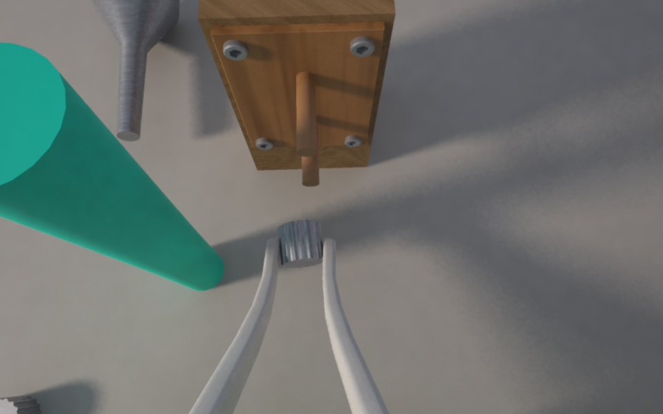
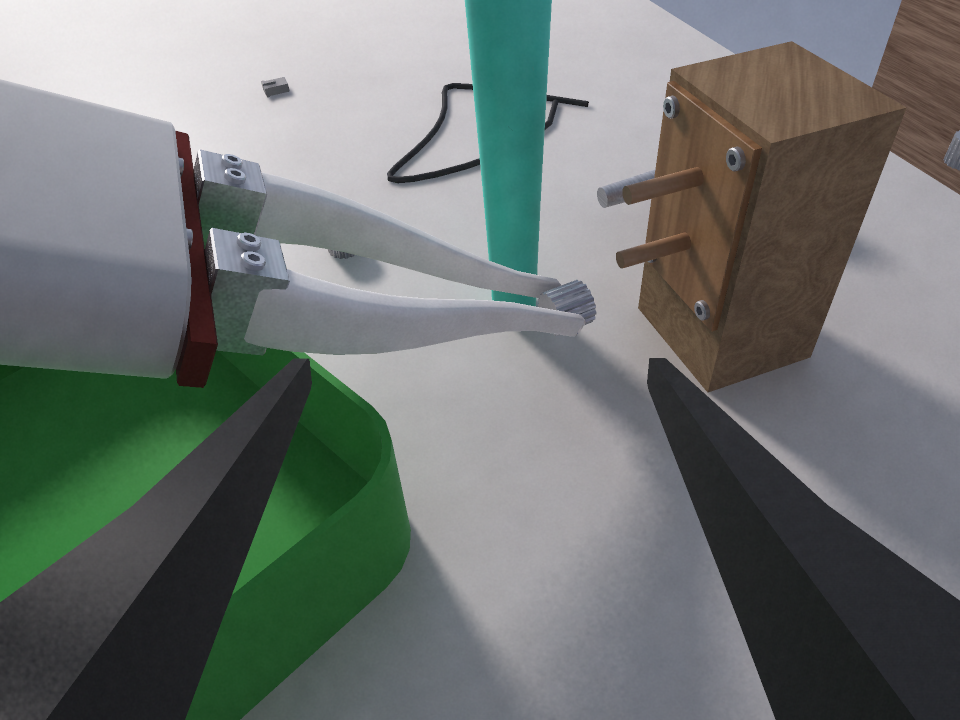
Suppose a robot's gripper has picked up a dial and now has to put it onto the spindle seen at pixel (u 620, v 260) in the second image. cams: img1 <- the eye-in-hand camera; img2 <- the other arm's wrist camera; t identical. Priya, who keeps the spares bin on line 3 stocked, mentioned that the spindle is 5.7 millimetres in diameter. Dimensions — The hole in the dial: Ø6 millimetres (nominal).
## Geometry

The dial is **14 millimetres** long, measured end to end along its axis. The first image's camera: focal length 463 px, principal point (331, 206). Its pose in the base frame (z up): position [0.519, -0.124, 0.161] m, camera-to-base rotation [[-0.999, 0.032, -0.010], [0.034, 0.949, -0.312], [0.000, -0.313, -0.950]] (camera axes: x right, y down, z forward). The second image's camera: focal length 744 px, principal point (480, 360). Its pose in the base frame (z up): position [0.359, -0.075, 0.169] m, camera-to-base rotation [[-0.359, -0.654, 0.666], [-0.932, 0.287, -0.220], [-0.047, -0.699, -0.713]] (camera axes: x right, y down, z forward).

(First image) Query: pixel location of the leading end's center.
(298, 226)
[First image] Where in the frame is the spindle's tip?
(310, 183)
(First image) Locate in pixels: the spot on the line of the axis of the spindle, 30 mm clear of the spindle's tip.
(312, 273)
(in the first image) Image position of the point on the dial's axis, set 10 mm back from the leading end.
(302, 252)
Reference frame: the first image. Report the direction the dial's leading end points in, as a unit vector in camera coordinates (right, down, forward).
[-0.13, -0.94, 0.31]
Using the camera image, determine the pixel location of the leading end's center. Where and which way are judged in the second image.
(584, 301)
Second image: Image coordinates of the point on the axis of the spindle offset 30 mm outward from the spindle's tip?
(535, 284)
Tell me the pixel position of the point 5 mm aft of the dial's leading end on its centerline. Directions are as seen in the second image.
(571, 305)
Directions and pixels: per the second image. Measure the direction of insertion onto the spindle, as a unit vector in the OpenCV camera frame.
[0.93, -0.29, 0.22]
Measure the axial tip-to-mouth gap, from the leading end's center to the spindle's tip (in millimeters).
9.2 mm
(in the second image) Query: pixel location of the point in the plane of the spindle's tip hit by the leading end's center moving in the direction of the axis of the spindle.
(608, 293)
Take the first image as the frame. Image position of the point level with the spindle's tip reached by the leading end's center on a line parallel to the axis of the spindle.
(298, 202)
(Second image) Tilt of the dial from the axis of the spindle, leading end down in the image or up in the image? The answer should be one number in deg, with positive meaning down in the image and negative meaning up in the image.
-4
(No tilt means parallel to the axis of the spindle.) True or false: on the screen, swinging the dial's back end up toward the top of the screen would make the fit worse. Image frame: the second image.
False
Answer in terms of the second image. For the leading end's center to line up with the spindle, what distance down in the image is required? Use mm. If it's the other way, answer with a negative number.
-9.7
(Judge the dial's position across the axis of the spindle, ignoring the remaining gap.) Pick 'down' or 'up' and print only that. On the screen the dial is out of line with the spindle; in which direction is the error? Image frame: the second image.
down
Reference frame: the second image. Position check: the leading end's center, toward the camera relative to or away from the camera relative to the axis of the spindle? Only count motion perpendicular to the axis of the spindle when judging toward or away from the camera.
Away
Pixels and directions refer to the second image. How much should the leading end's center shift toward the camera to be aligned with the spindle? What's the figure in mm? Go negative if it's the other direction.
16.7
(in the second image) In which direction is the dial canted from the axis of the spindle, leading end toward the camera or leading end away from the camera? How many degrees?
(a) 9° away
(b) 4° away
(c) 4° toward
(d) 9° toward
b
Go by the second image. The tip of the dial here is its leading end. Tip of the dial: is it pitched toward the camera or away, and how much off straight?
Away, 4°
